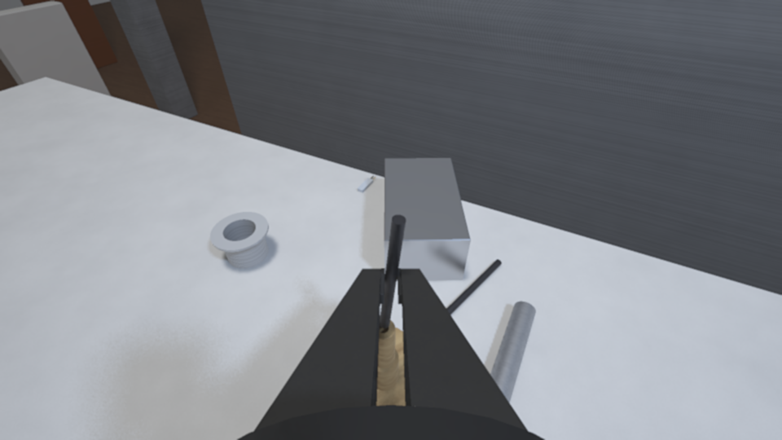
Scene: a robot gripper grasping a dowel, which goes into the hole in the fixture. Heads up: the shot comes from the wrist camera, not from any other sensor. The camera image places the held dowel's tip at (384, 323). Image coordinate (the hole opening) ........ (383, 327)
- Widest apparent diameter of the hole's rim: 12 px
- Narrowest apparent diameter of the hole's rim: 10 px
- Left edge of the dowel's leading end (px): (379, 323)
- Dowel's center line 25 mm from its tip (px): (388, 292)
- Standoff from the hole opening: 2.5 mm
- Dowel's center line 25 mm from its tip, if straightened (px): (383, 291)
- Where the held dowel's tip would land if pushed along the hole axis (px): (384, 326)
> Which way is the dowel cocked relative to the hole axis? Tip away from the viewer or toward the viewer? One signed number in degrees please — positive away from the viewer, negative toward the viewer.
2
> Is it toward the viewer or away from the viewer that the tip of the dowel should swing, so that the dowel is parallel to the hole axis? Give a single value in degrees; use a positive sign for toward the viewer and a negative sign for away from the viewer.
2
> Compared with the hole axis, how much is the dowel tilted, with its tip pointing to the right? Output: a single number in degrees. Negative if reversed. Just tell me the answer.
-5
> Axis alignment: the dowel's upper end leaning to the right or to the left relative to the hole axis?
Right
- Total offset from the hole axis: 1.1 mm
